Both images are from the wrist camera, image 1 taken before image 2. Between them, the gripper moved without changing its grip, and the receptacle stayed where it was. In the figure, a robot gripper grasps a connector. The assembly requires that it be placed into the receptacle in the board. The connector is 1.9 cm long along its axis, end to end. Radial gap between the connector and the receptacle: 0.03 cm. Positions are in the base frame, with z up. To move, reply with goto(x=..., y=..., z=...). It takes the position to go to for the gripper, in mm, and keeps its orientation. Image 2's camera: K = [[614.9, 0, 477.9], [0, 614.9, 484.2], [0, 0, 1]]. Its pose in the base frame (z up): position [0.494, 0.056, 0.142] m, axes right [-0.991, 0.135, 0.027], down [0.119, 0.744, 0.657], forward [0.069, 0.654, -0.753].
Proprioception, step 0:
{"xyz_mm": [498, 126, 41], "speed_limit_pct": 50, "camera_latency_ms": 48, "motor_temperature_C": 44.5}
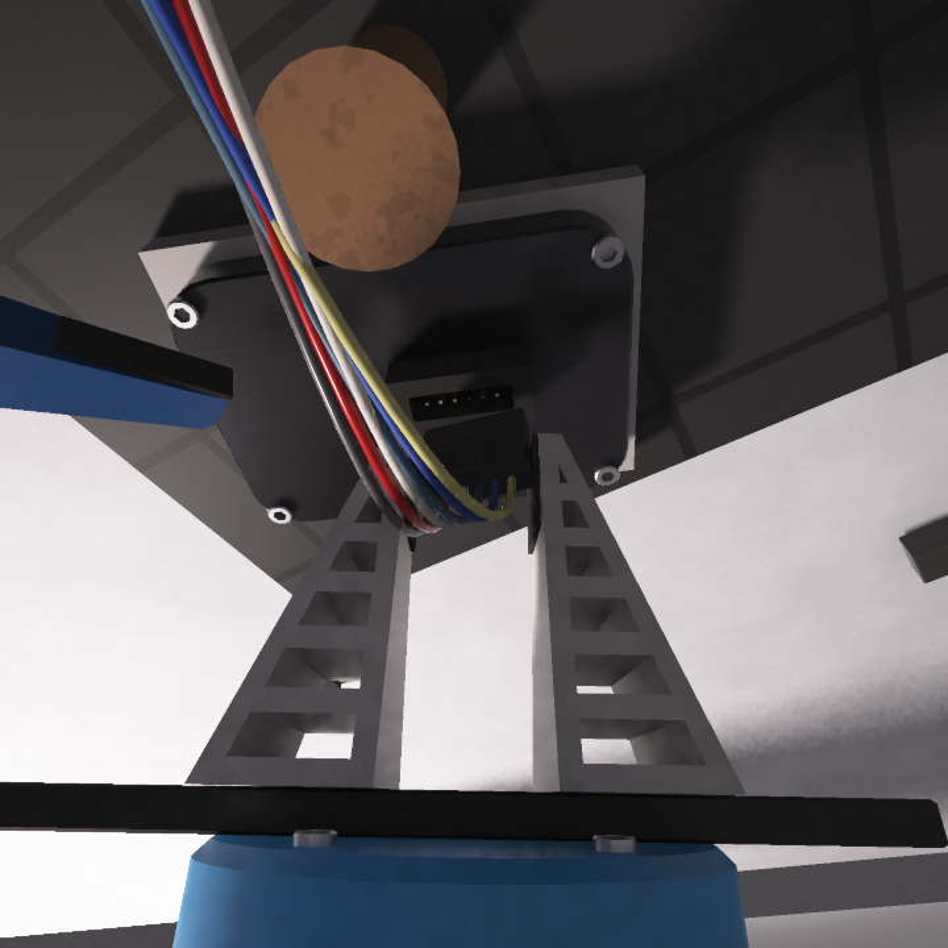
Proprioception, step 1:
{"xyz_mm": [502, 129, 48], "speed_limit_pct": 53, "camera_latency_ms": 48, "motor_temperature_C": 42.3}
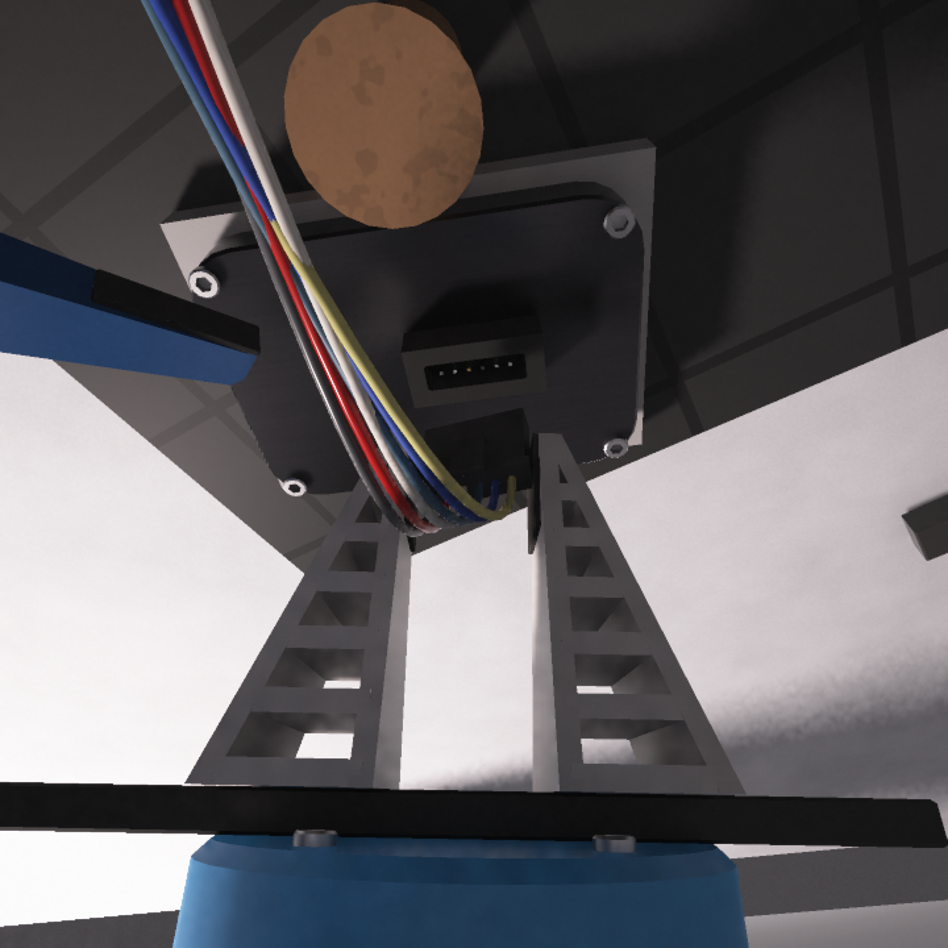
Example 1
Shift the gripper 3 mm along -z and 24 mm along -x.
goto(x=478, y=129, z=45)

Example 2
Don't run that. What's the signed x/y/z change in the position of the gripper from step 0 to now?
[4, 3, 7]
